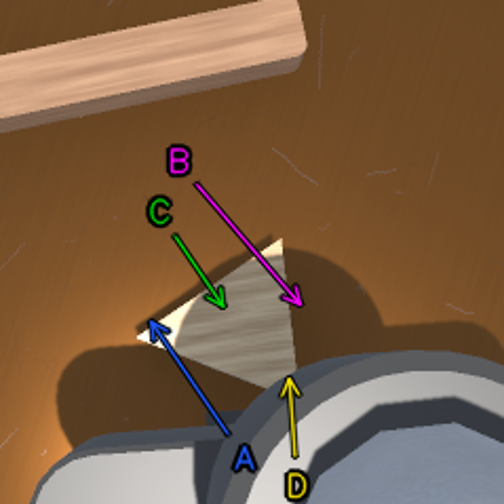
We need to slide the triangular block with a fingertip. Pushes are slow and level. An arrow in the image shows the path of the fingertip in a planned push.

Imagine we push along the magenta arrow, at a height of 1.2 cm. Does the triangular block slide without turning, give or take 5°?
No
